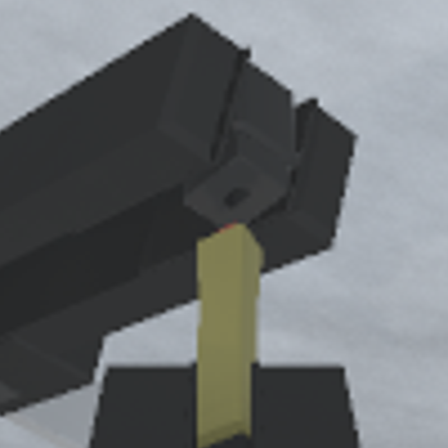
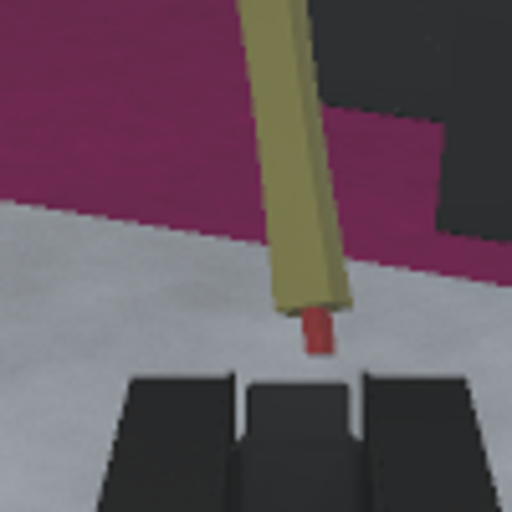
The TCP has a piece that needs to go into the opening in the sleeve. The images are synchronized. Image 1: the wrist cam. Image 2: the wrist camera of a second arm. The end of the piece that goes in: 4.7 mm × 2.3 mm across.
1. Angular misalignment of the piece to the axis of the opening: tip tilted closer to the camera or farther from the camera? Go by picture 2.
Closer
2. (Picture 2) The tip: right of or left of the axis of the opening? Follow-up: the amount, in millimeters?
2.4 mm right
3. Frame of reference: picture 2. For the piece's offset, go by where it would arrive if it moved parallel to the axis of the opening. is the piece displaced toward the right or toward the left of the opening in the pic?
toward the right
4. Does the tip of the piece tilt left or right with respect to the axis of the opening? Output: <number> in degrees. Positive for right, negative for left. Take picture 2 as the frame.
+8
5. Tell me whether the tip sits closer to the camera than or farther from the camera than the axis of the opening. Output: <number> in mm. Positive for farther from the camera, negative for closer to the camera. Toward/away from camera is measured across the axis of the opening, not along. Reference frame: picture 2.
-3.8
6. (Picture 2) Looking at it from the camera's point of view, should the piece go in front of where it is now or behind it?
behind
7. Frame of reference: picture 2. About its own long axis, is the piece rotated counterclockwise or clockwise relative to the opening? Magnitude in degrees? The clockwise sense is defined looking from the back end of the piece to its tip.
Can't tell exactly from this view: somewhere between 43° clockwise and 4° clockwise. A closer look or another angle would help.
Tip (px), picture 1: (229, 231)
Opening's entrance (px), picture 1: (235, 197)
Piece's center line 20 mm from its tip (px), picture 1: (228, 307)
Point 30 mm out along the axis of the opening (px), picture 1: (236, 341)
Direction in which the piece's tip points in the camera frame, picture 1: [-0.01, -0.62, 0.78]
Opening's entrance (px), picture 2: (298, 382)
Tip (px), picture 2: (320, 354)
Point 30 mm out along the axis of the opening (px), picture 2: (298, 108)
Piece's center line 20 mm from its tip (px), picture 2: (295, 173)
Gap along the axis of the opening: 3.0 mm
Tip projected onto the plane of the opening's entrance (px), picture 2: (320, 383)
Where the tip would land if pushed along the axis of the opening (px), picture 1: (229, 217)
